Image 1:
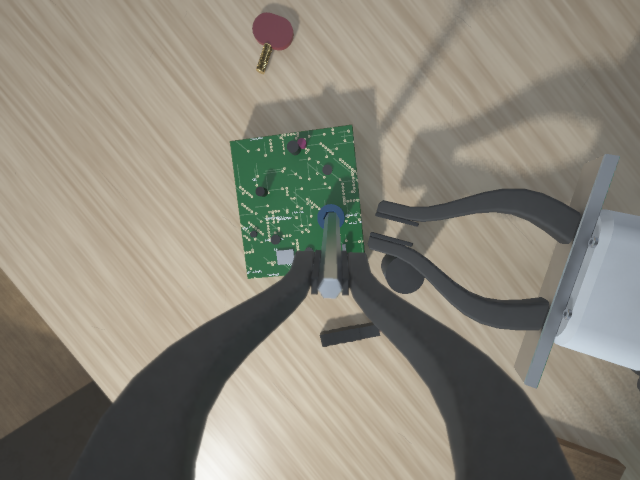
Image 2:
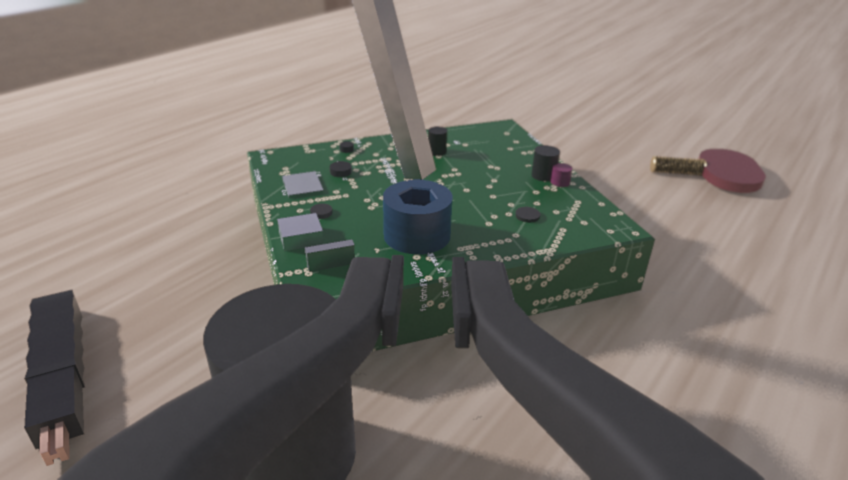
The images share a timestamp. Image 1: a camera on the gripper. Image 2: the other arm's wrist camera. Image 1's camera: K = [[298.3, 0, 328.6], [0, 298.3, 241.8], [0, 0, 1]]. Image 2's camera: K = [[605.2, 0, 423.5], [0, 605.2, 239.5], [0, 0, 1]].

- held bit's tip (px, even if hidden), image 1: (332, 218)
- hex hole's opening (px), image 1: (330, 217)
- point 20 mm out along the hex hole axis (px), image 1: (327, 218)
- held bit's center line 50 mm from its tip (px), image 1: (331, 251)
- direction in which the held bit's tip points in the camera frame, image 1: [0.02, -0.35, 0.94]
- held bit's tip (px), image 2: (419, 171)
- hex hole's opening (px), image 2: (417, 196)
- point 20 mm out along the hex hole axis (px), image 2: (419, 113)
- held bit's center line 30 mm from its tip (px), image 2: (383, 42)
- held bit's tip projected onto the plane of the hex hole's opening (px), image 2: (418, 199)
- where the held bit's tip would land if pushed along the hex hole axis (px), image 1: (333, 218)
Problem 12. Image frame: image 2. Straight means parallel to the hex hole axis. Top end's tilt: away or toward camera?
toward
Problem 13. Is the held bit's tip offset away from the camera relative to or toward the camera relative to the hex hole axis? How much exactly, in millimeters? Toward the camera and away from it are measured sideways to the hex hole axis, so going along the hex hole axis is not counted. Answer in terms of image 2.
toward, 1 mm
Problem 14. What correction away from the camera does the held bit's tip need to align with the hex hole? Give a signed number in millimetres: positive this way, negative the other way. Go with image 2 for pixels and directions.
1
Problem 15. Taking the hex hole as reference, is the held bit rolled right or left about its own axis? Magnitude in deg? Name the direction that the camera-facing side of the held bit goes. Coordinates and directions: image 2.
left, 8 degrees
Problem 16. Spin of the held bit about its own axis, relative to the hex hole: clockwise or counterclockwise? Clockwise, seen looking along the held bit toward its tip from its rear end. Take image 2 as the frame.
clockwise
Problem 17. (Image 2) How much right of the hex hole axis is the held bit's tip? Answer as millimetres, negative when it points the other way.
0
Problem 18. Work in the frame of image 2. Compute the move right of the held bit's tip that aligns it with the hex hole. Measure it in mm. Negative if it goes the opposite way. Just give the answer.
0
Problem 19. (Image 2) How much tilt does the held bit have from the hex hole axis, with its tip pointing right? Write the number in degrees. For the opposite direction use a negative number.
14
